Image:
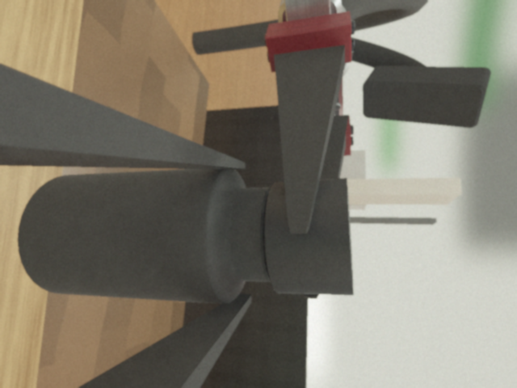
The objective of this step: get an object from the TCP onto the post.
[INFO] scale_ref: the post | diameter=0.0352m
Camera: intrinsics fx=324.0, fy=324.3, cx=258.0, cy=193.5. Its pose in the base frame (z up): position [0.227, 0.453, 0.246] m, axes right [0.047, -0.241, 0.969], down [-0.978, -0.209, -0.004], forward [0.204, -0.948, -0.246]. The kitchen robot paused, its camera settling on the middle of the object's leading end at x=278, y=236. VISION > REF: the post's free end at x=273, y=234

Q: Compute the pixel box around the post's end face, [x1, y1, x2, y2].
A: [262, 189, 281, 279]

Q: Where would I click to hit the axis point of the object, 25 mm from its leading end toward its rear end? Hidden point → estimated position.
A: x=350, y=235

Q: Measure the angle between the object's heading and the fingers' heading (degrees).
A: 91°

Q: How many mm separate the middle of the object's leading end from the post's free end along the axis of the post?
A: 3.0 mm

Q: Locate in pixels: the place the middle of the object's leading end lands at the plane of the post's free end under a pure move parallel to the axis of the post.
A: x=270, y=236

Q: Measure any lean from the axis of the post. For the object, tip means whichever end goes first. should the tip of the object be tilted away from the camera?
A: no

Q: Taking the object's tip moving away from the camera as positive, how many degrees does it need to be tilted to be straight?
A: -2°

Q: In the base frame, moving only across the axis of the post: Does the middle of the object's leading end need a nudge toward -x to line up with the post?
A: no

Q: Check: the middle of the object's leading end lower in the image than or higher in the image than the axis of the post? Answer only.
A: lower

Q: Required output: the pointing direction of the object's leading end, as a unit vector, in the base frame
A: [-0.04, -0.04, -1.00]

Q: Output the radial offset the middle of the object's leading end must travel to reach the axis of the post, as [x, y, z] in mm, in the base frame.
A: [1.4, -4.7, 0.0]

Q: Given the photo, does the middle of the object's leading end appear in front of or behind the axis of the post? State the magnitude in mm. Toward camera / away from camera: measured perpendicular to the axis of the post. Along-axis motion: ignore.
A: in front, 4.8 mm
